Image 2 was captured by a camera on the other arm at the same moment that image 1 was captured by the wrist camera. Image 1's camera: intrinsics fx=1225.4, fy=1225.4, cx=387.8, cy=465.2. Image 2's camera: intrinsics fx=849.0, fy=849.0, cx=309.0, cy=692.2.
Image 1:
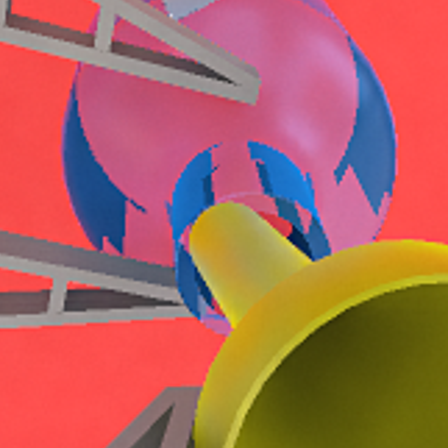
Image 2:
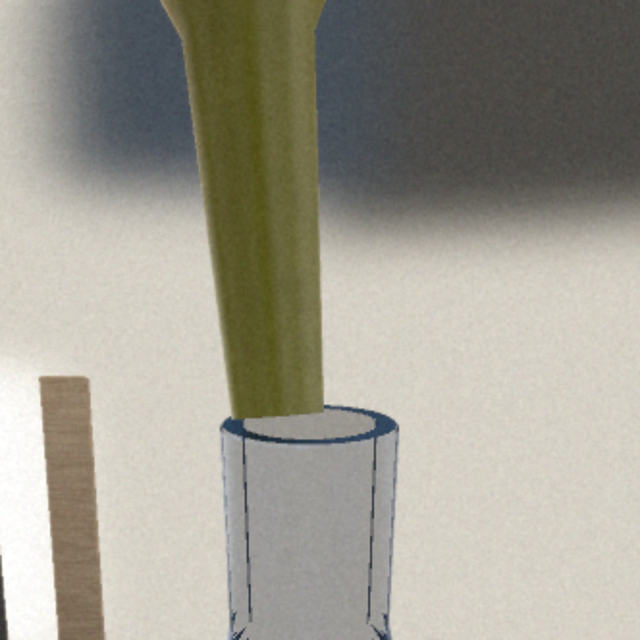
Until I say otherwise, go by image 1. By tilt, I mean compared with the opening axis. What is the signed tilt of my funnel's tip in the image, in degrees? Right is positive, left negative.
-11°

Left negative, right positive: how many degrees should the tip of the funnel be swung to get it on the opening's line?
11°

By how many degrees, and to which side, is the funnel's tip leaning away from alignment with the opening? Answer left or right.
11 degrees, left

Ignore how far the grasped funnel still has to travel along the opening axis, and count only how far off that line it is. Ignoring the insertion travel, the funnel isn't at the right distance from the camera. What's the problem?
It's too close to the camera.

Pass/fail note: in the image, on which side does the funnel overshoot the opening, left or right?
Left

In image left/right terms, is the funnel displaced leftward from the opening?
Yes

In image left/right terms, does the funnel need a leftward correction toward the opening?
No
